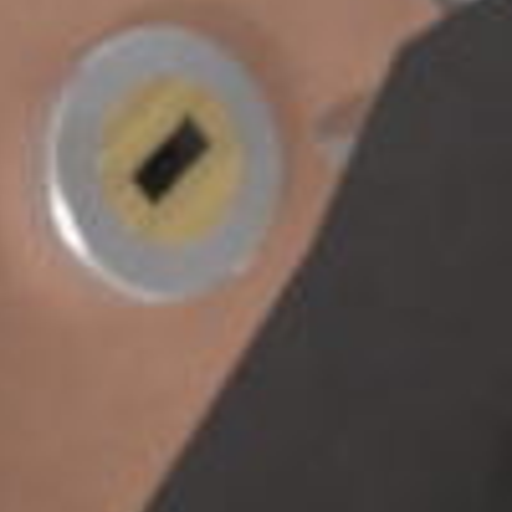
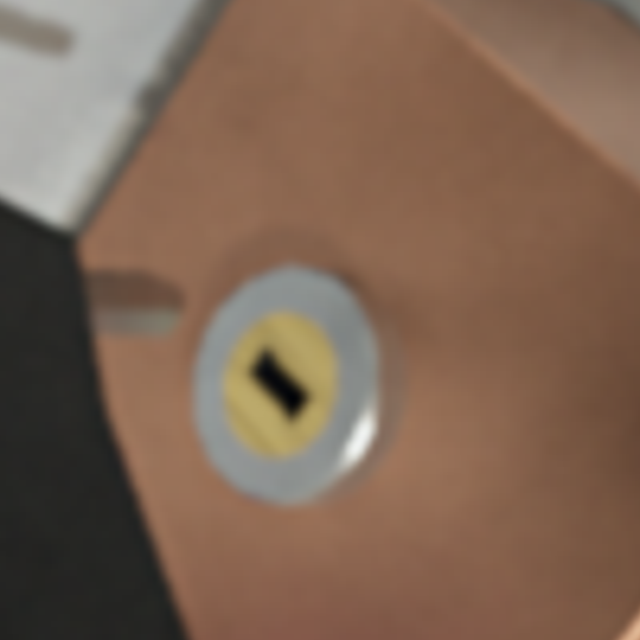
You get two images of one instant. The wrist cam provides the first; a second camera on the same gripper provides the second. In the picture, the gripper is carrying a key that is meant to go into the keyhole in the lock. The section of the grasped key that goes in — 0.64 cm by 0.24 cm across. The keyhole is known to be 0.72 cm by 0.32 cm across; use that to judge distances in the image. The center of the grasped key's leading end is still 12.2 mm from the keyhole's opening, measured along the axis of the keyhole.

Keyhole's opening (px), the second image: (279, 384)
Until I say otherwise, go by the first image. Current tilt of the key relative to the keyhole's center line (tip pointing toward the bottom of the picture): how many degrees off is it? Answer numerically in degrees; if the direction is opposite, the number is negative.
-4
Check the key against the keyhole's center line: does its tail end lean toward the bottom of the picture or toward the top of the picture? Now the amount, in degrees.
Down, 4°
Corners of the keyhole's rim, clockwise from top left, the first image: (189, 112), (213, 143), (153, 209), (128, 176)
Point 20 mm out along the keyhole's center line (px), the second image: (113, 364)
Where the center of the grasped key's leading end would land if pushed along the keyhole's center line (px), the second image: (270, 315)
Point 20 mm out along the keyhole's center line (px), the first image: (326, 111)
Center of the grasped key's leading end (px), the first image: (333, 125)
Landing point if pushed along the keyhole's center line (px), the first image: (240, 153)
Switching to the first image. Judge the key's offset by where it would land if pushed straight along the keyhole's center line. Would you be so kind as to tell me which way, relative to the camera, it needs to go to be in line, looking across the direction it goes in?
Toward the camera
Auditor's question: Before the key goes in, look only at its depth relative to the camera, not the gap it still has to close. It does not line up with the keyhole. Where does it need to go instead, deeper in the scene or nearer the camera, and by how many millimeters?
Nearer the camera, 6.0 mm
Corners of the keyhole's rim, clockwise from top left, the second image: (265, 343), (313, 396), (293, 426), (246, 372)
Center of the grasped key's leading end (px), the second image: (172, 300)
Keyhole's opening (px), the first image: (171, 160)
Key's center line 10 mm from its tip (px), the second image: (96, 297)
